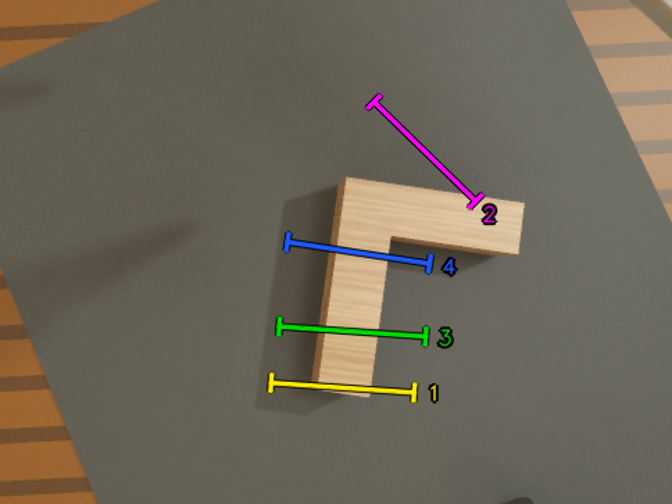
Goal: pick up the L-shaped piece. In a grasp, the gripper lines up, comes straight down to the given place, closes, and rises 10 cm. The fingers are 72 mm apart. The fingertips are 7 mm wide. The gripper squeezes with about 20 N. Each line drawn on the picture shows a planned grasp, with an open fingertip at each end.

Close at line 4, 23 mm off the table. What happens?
It's held firmly, and lifts cleanly.
